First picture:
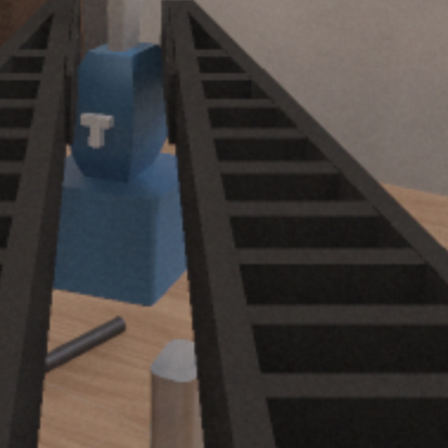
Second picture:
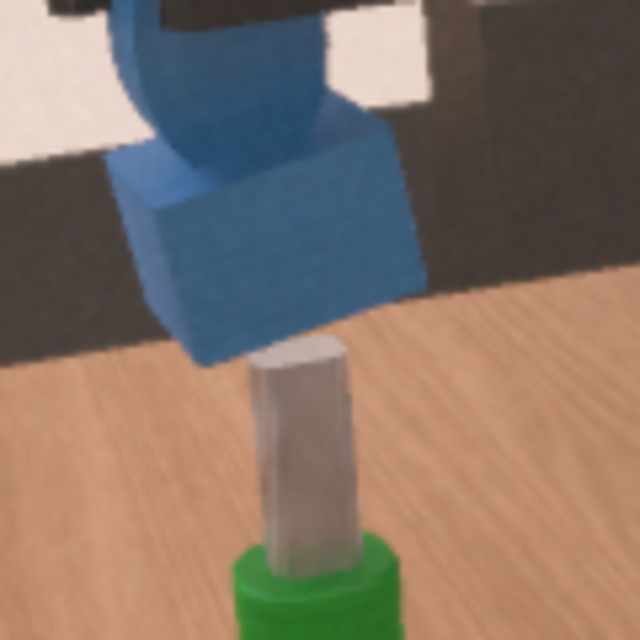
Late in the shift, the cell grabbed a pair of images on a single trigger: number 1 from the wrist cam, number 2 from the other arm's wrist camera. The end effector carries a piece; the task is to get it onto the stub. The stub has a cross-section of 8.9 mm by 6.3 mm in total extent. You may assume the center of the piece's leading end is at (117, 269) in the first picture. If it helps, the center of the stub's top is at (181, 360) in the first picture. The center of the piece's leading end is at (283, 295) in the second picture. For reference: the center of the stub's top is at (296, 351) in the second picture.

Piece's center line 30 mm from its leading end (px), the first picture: (123, 53)
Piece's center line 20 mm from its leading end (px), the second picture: (224, 74)
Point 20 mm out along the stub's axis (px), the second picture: (275, 139)
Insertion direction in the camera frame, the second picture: [0.13, 0.92, 0.37]
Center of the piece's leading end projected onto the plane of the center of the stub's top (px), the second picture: (293, 397)
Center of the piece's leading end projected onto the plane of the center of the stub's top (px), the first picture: (117, 327)
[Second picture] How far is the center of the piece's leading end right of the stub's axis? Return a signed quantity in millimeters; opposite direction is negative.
-1
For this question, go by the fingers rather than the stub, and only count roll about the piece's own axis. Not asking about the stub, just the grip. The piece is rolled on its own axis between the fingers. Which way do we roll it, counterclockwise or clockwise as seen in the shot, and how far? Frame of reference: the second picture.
Counterclockwise, 22°
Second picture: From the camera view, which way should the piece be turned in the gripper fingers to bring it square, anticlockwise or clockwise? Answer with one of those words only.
anticlockwise
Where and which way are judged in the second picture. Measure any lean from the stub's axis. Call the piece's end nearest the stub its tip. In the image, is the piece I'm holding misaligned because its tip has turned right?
Yes
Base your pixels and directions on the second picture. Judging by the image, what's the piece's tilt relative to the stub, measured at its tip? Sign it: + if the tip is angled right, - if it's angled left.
8°
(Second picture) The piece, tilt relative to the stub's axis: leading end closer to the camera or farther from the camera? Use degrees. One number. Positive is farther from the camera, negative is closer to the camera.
+5
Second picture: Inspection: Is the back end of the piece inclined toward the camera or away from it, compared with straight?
The back end is inclined 5° toward the camera.
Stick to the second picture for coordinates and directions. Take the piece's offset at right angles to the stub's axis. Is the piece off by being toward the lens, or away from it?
Toward the lens, 11 mm.
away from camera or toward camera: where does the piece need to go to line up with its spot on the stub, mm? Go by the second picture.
away from camera, 11 mm
